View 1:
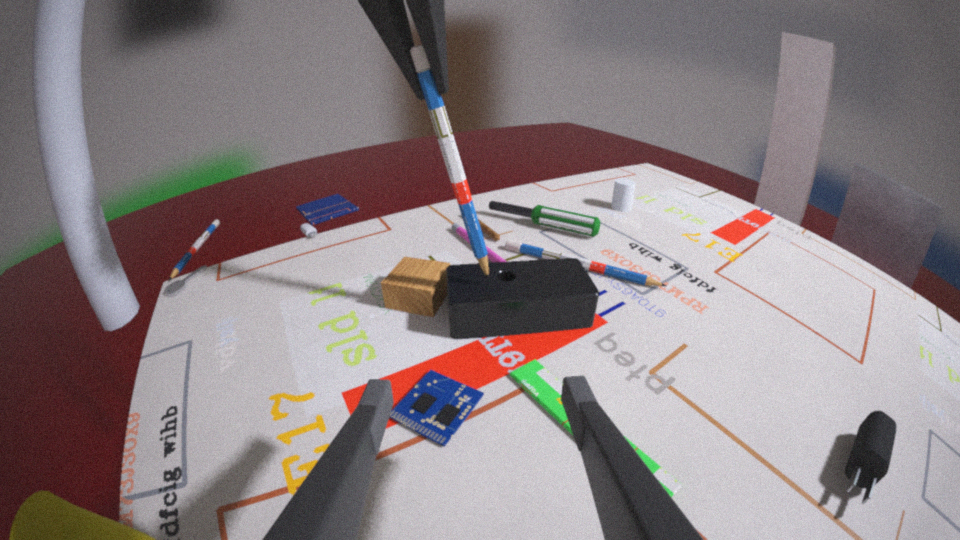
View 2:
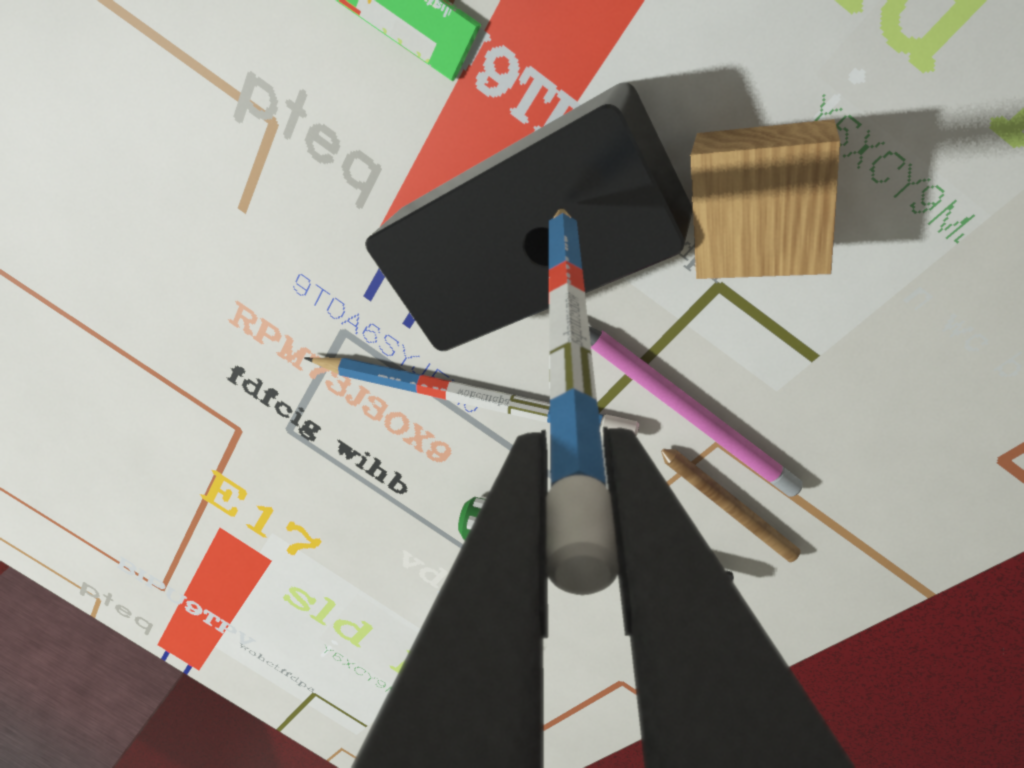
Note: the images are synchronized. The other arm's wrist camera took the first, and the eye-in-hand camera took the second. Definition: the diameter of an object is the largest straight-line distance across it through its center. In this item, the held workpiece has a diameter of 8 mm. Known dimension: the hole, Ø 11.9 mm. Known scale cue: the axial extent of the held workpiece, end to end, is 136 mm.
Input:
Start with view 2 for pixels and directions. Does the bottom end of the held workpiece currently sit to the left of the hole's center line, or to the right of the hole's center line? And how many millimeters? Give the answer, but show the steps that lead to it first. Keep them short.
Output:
Leading end at (561, 208), hole at (543, 247)
Gap along the axis ≈ 3.6 mm
Pushed straight in, it lands at (564, 204)
Its miss has a component of 19.3 px to the right
Scale that way ≈ 3.44 px/mm
Offset = 19.3 / 3.44 = 5.6 mm
=> 5.6 mm right
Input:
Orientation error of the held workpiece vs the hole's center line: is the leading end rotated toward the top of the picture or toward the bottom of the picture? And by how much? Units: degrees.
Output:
5° down
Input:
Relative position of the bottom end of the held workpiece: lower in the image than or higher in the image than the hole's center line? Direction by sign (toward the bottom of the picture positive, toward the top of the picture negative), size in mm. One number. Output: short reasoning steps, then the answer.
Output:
Leading end at (561, 208), hole at (543, 247)
Gap along the axis ≈ 3.6 mm
Pushed straight in, it lands at (564, 204)
Its miss has a component of 45.7 px toward the top of the picture
Scale that way ≈ 3.32 px/mm
Offset = 45.7 / 3.32 = 13.8 mm
=> -13.8
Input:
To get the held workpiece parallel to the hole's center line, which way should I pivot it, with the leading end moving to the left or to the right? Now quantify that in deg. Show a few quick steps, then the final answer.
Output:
Leading end at (561, 208)
50 mm back along its center line: (565, 277)
If it were straight, that would be at (509, 290)
The difference has a component of 54.5 px to the right
At about 4.51 px/mm, that's 54.5 / 4.51 = 12.1 mm
Its back end leans asin(12.1 / 50) = 14° that way, so its leading end points to the left
=> 14° right
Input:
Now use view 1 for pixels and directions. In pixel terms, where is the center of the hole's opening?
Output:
(506, 275)
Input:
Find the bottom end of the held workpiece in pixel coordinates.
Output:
(488, 279)
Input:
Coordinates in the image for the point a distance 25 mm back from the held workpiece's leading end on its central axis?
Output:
(477, 242)
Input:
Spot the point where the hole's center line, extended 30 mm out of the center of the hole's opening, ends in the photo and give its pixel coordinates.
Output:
(507, 232)
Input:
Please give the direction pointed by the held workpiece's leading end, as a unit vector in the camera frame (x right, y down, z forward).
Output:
[0.26, 0.84, 0.47]
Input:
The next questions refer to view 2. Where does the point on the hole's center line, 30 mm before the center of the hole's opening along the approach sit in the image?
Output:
(514, 294)
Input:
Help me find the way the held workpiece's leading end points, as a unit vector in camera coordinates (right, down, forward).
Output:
[0.04, -0.51, 0.86]
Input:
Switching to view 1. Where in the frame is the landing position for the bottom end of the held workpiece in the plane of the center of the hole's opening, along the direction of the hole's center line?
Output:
(488, 284)
